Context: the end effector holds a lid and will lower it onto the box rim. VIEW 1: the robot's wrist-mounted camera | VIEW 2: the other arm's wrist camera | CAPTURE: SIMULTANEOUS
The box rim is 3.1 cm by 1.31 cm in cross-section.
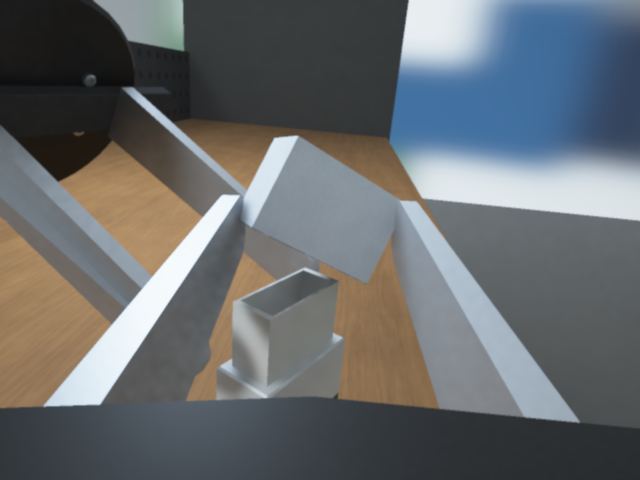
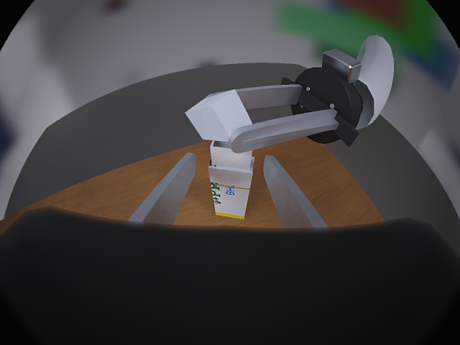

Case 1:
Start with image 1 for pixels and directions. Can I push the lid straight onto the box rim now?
Not yet. Tilt the lid's rear end 23° left and 20° toward the camera, pivoting on its bottom. Twist it 34° counterclockwise, as seen from its rear end. Shift the lid 2 mm left and 4 mm toward the camera. Then push it straight on.
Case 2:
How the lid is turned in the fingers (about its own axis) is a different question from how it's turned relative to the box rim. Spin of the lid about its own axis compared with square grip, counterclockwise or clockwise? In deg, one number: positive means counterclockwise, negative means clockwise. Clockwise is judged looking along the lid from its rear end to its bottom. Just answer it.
+26
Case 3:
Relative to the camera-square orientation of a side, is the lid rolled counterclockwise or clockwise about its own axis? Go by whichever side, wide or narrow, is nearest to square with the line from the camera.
Counterclockwise
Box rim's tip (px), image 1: (289, 290)
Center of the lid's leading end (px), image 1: (299, 250)
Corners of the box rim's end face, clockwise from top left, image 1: (232, 301), (305, 267), (339, 280), (270, 320)
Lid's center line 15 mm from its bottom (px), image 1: (323, 203)
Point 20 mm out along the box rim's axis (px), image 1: (294, 223)
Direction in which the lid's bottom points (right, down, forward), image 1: [-0.45, 0.89, -0.02]
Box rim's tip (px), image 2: (232, 143)
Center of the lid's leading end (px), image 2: (225, 132)
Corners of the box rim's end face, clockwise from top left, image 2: (214, 135), (253, 140), (252, 151), (210, 146)
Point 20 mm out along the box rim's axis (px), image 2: (232, 121)
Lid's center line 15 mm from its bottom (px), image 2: (214, 114)
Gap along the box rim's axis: 10 mm
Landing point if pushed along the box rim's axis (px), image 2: (225, 143)
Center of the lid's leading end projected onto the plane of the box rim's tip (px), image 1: (297, 283)
